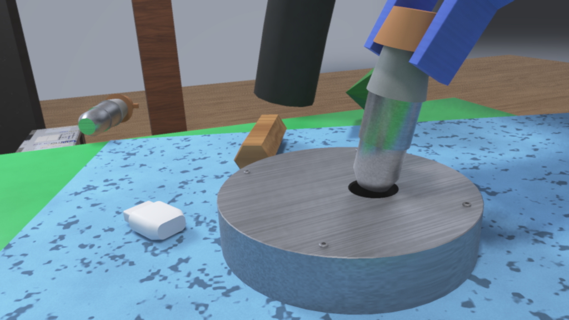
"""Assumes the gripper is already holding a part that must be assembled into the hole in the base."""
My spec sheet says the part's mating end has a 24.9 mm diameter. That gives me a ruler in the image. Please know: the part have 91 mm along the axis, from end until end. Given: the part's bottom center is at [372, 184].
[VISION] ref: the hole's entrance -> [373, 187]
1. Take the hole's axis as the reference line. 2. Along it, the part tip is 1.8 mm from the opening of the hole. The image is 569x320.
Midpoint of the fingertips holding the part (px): [403, 65]
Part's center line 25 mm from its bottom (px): [383, 142]
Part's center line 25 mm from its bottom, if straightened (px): [374, 141]
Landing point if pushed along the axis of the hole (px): [372, 187]
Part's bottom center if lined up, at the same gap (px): [373, 184]
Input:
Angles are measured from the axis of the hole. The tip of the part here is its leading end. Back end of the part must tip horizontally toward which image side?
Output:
Left
